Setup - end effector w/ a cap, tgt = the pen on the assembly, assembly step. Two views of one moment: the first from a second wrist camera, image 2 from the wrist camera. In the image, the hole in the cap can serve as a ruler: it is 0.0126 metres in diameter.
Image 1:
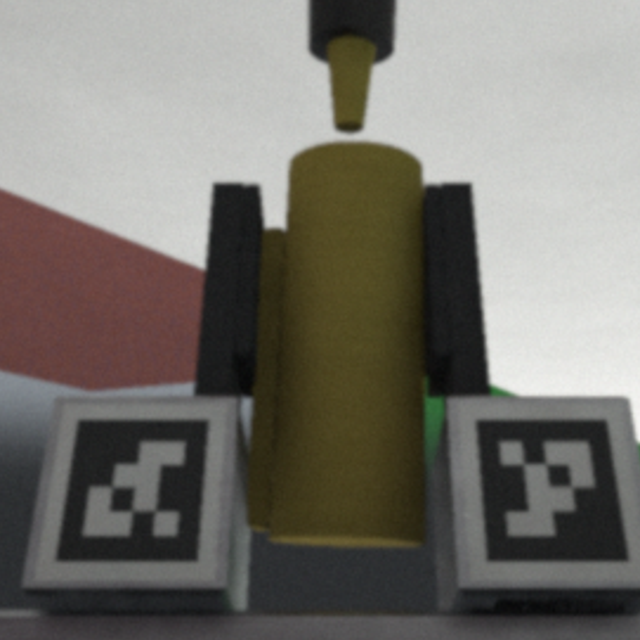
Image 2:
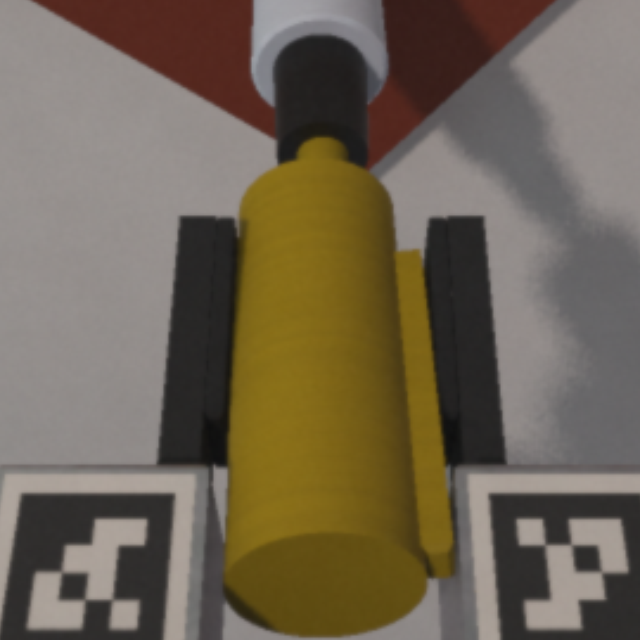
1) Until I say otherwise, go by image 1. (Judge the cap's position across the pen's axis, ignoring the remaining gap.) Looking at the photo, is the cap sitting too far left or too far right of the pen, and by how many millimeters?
Too far right, 0.9 mm

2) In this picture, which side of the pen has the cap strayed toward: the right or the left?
It has strayed toward the right.

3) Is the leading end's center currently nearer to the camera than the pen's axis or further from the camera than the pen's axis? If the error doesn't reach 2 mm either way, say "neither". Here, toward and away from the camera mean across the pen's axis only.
Further

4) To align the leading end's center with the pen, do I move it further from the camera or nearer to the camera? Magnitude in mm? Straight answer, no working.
Nearer, 4.4 mm
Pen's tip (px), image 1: (348, 127)
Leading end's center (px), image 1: (355, 166)
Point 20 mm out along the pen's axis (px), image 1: (344, 299)
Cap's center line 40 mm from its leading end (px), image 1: (347, 537)
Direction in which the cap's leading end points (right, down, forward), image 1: [0.03, -0.89, 0.46]
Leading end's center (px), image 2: (316, 212)
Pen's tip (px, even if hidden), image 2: (324, 221)
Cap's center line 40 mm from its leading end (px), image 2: (325, 582)
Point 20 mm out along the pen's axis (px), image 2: (329, 373)
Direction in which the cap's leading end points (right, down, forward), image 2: [-0.03, -0.63, 0.78]
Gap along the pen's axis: 3.0 mm
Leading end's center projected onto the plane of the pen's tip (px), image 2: (315, 192)
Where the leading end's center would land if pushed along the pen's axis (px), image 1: (356, 142)
